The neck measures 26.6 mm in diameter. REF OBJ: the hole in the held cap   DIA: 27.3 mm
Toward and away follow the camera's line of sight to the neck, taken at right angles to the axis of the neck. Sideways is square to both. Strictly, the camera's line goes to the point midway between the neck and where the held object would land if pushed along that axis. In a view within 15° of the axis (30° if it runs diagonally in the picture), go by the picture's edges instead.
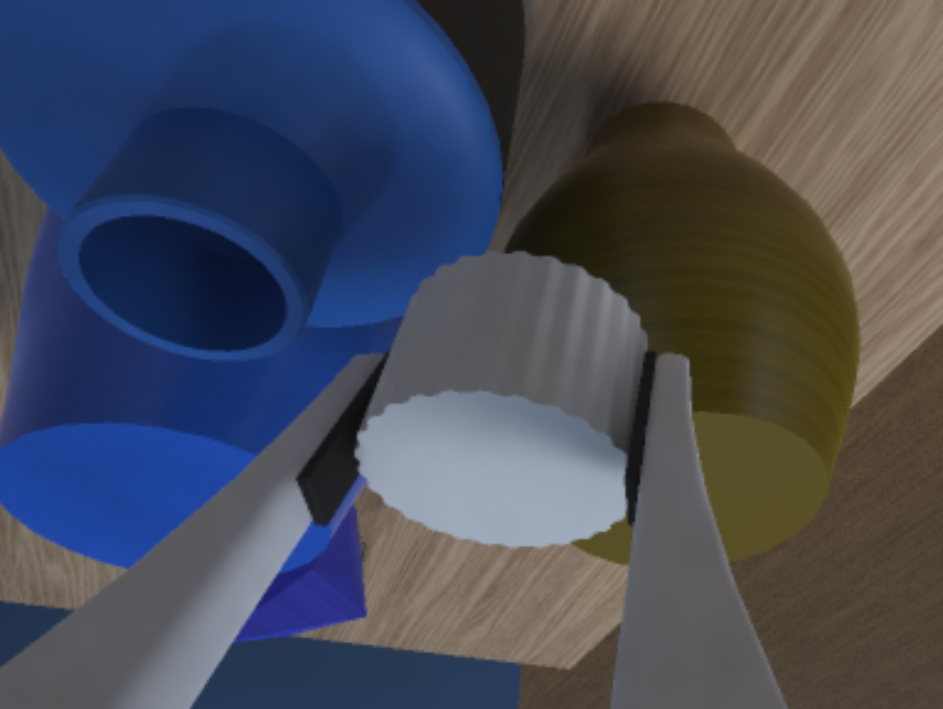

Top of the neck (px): [187, 289]
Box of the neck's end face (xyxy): [58, 201, 302, 360]
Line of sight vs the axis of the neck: 48°
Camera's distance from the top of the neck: 11.4 cm
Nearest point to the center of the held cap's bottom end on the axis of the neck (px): [178, 305]
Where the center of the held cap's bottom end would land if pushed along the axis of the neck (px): [532, 329]
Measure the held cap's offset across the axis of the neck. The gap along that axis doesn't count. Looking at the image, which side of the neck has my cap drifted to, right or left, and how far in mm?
Right, 40 mm
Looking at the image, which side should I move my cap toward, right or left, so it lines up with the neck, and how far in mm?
Left, 40 mm
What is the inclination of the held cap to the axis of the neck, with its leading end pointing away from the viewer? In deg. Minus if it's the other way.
-3
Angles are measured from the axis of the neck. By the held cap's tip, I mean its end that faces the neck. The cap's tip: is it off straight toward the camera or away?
Toward, by 3°.
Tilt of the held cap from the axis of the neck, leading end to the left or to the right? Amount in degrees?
Right, 5°
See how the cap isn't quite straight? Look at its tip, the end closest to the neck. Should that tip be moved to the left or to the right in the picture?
Left
